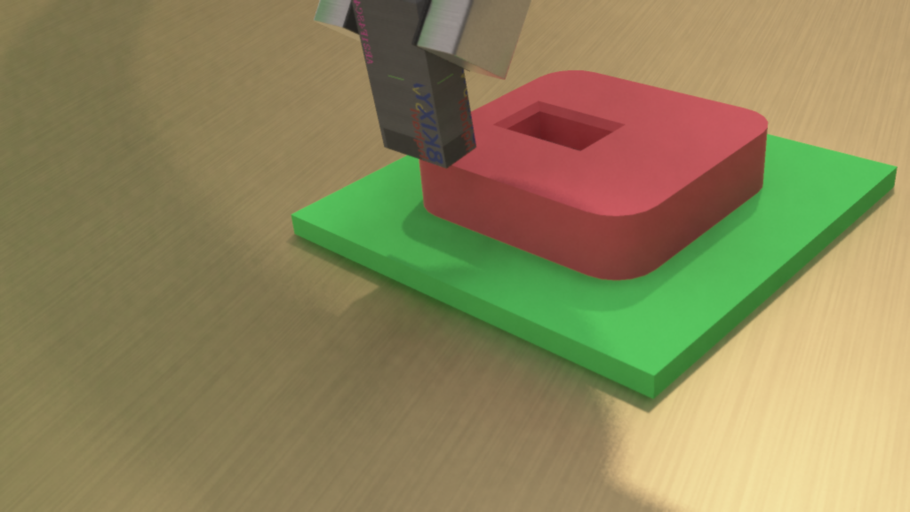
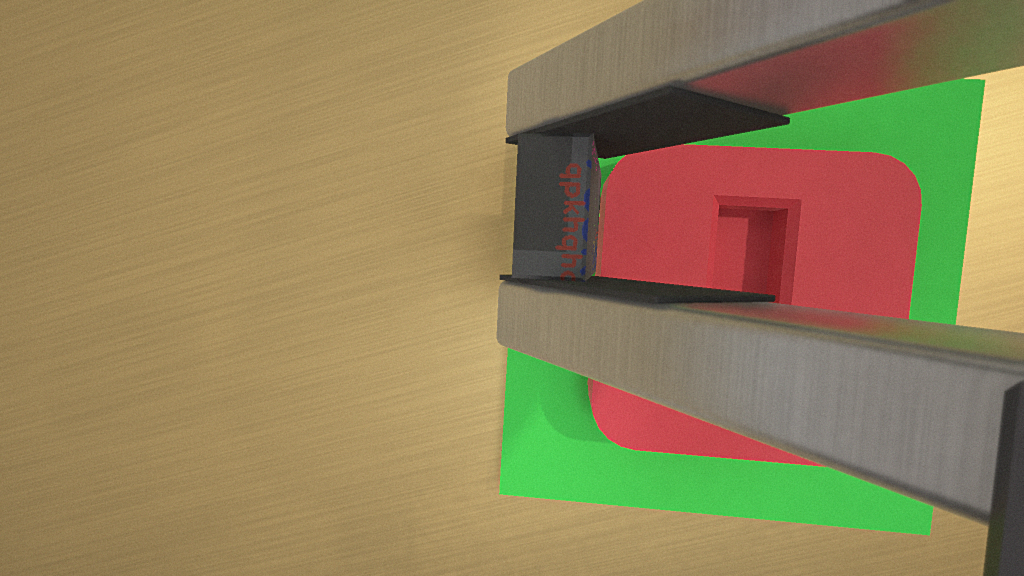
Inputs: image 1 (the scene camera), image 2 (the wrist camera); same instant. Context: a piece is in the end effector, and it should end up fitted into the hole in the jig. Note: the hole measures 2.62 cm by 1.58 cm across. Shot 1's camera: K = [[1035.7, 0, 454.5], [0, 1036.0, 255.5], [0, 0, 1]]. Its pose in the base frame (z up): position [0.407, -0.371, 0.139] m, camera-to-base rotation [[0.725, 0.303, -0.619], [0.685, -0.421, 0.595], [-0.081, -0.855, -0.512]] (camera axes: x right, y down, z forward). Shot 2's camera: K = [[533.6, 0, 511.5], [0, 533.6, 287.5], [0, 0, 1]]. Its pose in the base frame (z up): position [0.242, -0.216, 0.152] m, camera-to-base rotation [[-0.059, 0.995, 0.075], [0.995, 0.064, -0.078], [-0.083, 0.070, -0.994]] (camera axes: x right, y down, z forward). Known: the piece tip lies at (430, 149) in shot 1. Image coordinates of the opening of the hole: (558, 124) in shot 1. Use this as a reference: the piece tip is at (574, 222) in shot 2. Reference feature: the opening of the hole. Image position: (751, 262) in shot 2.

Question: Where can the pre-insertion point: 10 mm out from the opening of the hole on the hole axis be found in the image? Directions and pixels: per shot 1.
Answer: (557, 90)
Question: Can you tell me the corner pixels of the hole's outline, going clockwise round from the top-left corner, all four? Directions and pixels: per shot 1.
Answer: (502, 123), (539, 104), (615, 125), (579, 146)
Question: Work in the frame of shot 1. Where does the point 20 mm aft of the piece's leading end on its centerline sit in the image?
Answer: (416, 75)
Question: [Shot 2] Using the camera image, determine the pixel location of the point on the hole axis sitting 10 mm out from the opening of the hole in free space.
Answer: (768, 263)
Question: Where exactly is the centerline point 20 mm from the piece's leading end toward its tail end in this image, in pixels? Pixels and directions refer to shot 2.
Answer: (565, 216)
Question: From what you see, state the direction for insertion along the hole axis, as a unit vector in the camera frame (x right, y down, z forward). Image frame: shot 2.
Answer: [0.08, -0.07, 0.99]
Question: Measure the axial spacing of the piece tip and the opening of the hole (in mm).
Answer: 8
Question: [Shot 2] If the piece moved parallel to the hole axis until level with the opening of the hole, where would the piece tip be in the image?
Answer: (573, 224)
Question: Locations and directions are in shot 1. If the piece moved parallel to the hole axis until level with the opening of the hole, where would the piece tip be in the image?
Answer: (432, 176)
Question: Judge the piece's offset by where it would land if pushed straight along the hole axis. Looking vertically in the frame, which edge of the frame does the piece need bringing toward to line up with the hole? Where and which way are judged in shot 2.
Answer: The bottom edge
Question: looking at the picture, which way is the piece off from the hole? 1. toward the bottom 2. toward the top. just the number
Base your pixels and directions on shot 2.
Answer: 2
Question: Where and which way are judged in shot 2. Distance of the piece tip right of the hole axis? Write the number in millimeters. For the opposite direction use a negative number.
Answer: -41
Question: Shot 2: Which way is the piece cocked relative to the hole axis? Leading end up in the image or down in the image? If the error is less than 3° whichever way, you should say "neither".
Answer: neither
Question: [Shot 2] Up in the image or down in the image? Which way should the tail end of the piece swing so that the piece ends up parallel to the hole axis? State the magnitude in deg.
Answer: 0°
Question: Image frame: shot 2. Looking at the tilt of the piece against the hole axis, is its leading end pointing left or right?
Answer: right
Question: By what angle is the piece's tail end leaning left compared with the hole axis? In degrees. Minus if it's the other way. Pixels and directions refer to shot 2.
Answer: 6
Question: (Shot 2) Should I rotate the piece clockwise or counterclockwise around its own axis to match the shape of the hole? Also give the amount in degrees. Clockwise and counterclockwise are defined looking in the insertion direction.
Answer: 1° clockwise
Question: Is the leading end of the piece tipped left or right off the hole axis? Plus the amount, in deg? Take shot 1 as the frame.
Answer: 4° right
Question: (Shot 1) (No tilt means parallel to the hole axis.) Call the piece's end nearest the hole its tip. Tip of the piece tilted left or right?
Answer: Right
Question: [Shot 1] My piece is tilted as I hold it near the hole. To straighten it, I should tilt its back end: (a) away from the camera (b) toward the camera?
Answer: a
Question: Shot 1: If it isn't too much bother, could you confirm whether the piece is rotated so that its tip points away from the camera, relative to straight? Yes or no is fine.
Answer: Yes
